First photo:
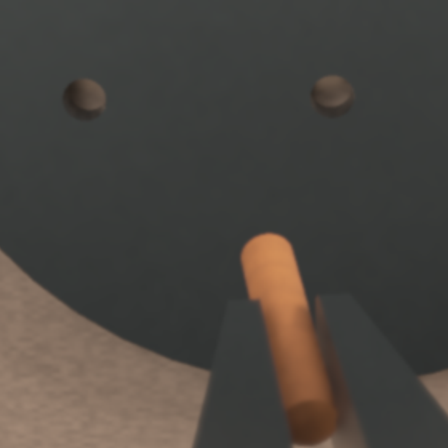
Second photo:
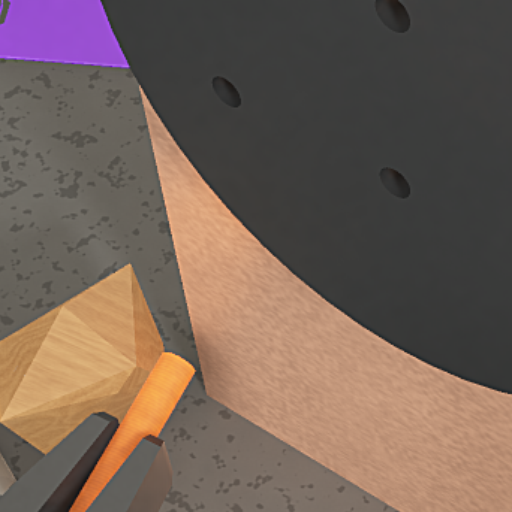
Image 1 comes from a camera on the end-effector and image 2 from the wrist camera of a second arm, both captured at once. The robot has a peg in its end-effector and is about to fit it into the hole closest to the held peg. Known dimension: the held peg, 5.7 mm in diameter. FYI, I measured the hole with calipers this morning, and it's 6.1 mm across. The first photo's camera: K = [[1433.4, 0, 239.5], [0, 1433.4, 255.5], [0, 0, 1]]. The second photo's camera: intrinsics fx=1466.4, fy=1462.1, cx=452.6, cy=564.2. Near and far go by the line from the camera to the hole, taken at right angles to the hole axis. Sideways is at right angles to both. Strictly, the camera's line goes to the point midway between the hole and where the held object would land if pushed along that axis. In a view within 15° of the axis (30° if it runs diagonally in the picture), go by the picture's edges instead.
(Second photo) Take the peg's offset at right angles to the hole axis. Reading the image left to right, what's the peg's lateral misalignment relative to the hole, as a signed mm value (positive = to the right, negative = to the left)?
-5.5 mm

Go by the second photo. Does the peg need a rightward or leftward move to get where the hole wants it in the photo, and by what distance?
Rightward, 5.5 mm

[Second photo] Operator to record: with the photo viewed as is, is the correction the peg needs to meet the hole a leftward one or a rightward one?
Rightward

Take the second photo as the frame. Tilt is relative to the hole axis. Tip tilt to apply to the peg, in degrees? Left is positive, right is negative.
-12°

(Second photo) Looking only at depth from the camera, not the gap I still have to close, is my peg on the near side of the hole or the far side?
It's on the far side.

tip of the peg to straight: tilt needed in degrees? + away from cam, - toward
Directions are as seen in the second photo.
+5°
